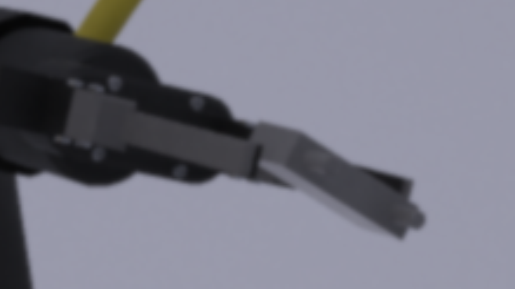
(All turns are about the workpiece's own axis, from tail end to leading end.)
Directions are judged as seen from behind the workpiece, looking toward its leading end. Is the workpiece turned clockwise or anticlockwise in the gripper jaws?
Anticlockwise
